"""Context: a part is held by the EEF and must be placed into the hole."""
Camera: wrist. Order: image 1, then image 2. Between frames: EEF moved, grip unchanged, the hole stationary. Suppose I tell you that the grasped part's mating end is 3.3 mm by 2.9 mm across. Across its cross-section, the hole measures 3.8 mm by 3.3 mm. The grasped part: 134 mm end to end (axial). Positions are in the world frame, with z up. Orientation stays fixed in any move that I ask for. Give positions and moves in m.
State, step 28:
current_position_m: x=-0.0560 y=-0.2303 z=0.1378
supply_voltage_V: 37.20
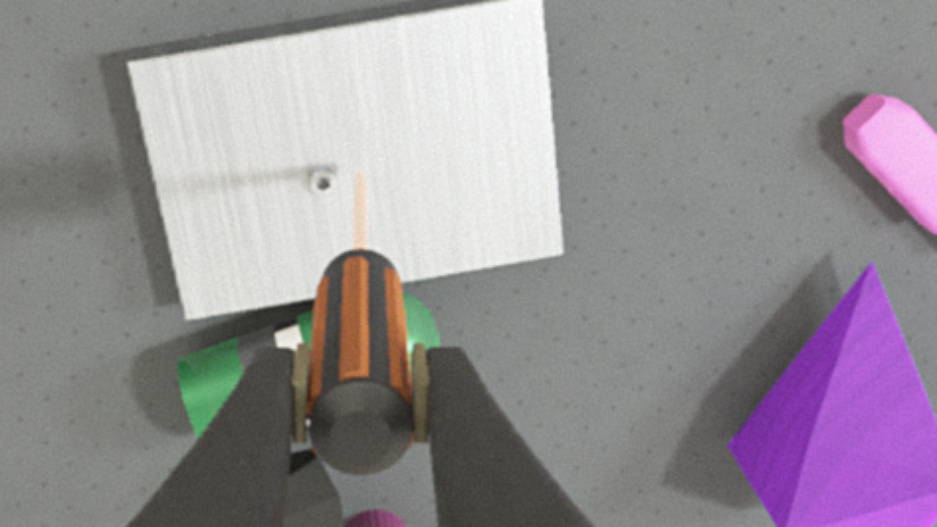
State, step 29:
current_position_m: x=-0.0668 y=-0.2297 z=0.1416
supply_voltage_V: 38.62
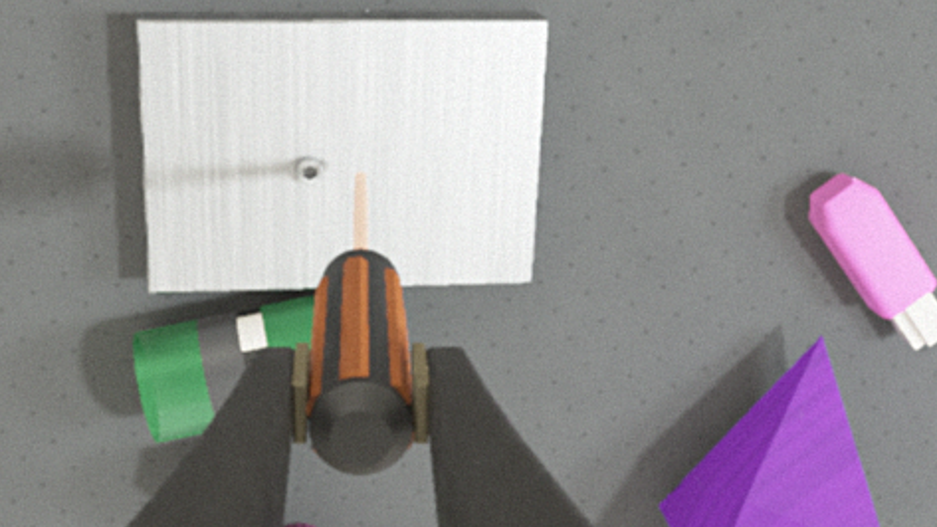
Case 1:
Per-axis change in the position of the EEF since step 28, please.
x=-0.0108 y=0.0006 z=0.0038
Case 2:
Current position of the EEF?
x=-0.0668 y=-0.2297 z=0.1416
